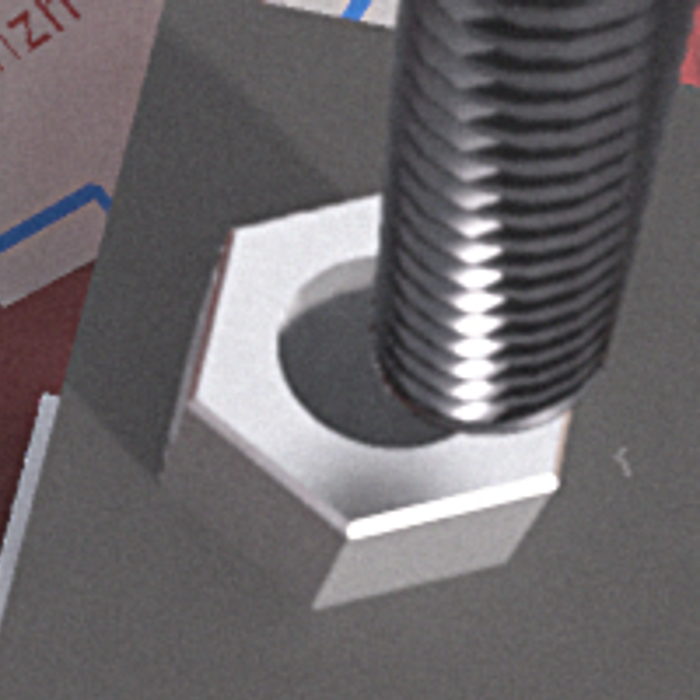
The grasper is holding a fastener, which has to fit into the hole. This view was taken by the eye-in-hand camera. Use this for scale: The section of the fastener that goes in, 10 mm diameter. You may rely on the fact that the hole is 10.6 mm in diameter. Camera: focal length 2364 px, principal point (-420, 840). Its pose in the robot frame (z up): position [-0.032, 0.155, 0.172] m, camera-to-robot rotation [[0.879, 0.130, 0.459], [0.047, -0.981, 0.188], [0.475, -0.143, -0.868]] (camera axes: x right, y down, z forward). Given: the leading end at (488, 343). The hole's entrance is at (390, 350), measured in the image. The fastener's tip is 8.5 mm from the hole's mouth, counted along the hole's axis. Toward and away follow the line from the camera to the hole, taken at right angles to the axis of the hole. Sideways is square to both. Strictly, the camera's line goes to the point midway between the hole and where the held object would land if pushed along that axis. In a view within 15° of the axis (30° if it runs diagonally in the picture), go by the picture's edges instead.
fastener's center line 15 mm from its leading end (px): (524, 122)
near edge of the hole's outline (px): (344, 438)
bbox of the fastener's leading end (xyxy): [371, 250, 607, 439]
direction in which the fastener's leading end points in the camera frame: [0.25, 0.37, 0.90]
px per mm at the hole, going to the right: 21.6
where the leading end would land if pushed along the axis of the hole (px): (434, 440)
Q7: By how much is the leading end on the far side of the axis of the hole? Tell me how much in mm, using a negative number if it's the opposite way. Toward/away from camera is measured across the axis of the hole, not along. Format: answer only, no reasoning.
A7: -3.5
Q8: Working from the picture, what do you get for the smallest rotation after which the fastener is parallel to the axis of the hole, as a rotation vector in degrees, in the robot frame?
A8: [2, 11, 0]
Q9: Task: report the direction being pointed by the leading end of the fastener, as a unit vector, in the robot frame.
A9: [0.68, -0.18, -0.71]
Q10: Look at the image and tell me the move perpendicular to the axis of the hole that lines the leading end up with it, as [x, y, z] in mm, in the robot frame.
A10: [-1.1, 4.7, -1.6]
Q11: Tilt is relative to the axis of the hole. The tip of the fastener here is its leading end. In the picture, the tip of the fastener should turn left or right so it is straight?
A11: left
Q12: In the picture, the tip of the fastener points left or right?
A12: right
